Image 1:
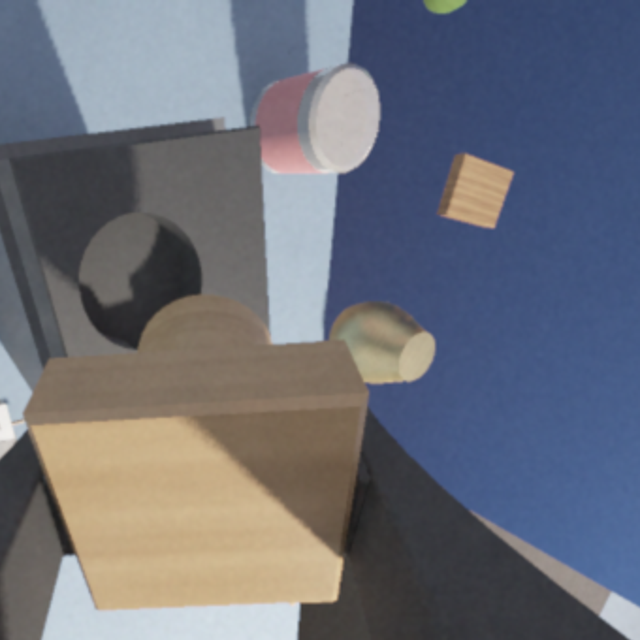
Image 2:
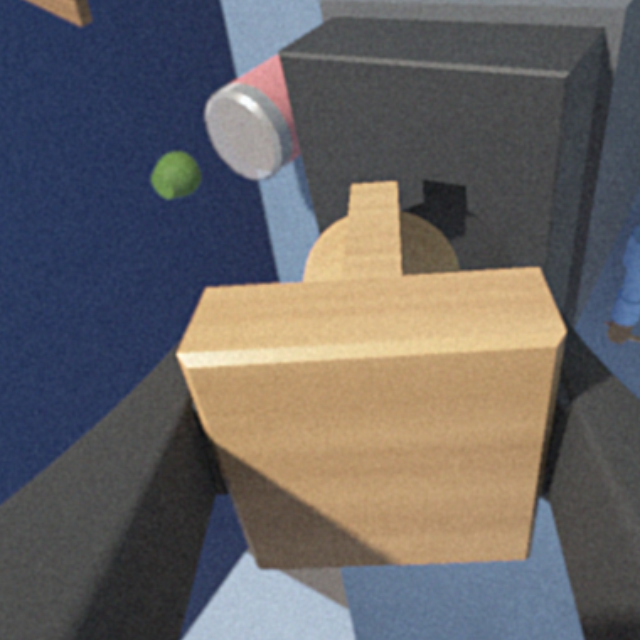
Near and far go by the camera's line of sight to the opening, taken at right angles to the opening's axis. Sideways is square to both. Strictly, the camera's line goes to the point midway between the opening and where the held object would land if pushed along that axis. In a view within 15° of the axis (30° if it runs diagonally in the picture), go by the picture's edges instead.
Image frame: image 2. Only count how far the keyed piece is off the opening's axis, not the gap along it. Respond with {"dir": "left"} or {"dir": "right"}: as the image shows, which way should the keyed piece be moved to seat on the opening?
{"dir": "right"}
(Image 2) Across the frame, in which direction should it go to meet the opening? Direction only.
right
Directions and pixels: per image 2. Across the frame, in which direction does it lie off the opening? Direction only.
left
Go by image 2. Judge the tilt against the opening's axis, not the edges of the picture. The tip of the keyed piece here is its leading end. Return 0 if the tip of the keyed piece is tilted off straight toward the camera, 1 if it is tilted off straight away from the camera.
1
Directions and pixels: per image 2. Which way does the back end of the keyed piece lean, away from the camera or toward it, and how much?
Toward the camera, 23.6 degrees.
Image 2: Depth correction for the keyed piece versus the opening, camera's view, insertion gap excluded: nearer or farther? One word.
farther
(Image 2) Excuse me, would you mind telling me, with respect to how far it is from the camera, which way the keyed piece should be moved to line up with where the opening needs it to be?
Farther from the camera
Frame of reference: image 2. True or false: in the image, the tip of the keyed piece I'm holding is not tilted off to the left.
False
